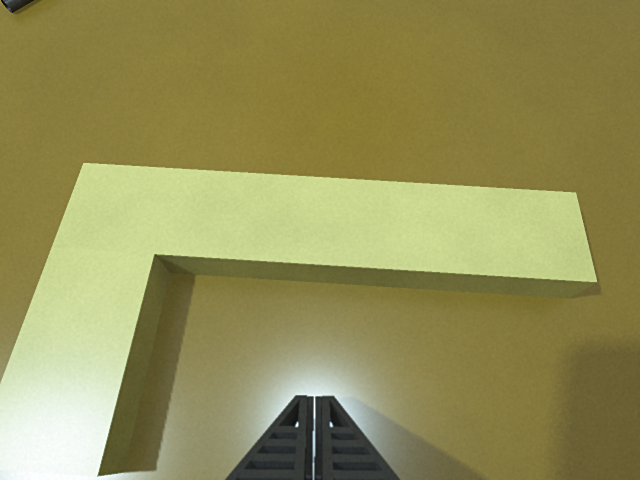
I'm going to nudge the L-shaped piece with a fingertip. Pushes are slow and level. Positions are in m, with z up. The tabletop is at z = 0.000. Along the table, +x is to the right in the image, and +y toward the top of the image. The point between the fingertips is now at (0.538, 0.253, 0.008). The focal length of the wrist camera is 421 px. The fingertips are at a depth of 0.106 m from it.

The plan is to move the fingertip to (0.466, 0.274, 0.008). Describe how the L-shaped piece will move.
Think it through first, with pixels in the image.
The push goes from (314, 403) to (50, 321).
In the image, it goes mostly left.
The center of mass is at (267, 259).
The push's line passes below the center of mass.
Pushing left, below the center of mass, turns it clockwise.
Answer: It slides, and turns clockwise by about 20° (seen from above).
